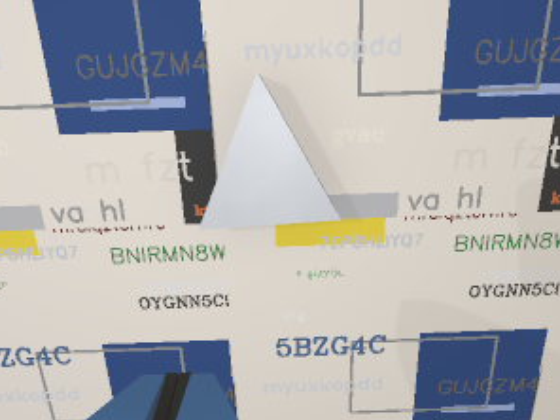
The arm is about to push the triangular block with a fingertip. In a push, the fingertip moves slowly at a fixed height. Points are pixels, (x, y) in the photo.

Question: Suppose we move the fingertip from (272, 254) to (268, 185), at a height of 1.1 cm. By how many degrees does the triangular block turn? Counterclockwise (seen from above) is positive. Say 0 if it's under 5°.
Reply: 0
